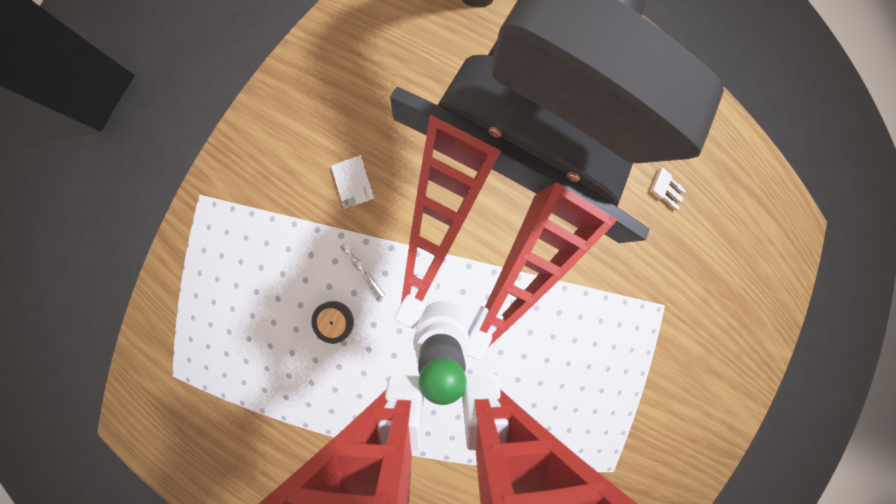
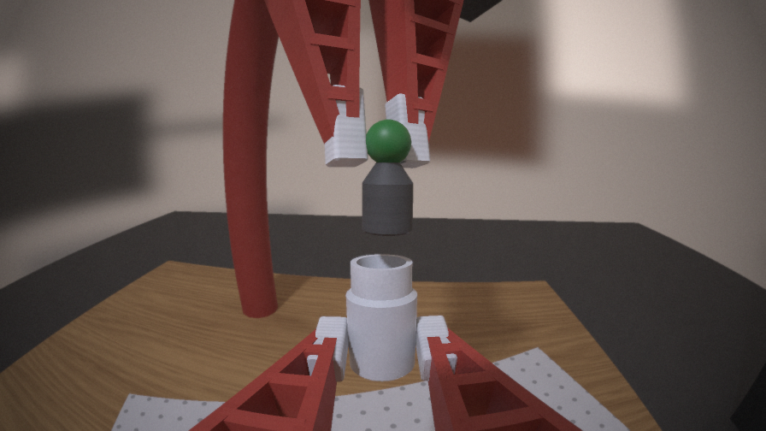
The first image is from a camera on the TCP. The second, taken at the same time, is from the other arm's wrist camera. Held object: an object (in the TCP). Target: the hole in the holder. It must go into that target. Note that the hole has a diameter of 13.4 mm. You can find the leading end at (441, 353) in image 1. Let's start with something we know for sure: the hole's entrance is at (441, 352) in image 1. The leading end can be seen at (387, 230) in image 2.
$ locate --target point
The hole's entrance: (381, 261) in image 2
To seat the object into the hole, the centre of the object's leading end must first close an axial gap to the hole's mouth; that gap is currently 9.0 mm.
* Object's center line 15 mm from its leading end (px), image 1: (442, 371)
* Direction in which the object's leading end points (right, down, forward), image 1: [-0.04, -0.03, 1.00]
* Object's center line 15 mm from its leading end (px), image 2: (387, 171)
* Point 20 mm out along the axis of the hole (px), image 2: (380, 186)
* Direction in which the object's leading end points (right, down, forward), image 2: [-0.01, 0.99, 0.17]
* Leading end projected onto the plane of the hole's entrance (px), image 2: (387, 264)
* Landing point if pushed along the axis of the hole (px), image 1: (441, 343)

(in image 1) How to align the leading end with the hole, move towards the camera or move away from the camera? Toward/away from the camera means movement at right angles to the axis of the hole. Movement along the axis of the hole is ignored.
Away

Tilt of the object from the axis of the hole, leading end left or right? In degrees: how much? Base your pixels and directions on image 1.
0.9 deg left

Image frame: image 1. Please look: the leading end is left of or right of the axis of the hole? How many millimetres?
0 mm

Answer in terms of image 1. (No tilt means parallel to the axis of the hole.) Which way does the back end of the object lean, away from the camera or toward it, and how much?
Toward the camera, 3.5 degrees.

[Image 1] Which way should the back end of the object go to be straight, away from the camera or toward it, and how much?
Away from the camera, 3.5 degrees.
